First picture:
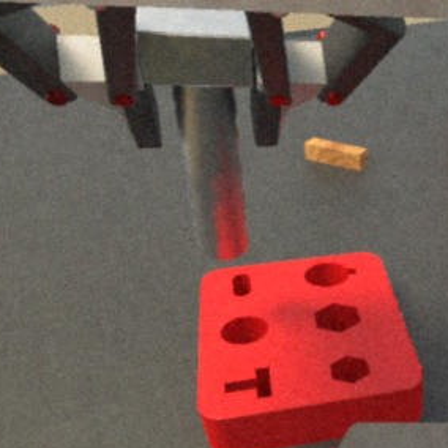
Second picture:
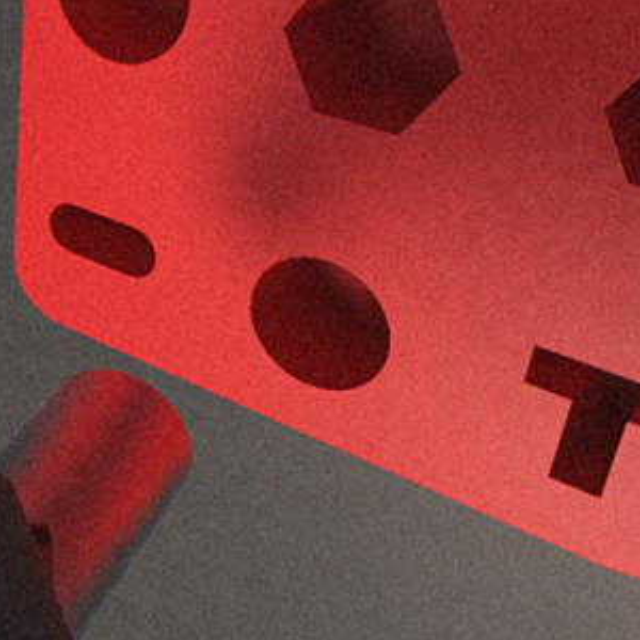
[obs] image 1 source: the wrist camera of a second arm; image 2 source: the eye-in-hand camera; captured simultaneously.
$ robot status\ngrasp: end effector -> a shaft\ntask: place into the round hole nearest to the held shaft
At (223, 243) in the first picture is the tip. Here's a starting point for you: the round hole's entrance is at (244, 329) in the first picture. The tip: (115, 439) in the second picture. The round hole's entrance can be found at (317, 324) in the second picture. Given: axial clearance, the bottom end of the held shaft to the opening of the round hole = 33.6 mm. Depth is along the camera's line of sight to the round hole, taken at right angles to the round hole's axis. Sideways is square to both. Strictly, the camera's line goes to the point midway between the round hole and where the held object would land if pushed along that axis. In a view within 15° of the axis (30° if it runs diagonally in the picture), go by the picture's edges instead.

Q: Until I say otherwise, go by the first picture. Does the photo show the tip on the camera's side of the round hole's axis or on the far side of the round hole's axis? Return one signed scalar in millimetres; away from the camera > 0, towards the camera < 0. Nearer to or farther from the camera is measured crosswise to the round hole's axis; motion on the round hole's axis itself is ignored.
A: 7

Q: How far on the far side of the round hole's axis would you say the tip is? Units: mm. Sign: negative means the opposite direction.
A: 7

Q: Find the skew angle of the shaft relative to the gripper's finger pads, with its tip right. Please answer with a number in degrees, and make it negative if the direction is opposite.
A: 0

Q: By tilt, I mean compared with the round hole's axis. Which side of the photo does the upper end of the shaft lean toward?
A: The right.

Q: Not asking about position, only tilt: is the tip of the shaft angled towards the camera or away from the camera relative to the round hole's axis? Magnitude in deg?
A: away, 12 deg
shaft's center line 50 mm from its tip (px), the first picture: (206, 110)
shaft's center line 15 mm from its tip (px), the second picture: (59, 510)
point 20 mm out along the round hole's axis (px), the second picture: (234, 399)
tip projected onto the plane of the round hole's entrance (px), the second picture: (265, 312)
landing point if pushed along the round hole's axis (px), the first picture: (240, 319)

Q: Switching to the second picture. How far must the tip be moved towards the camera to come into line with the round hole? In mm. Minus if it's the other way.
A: 5
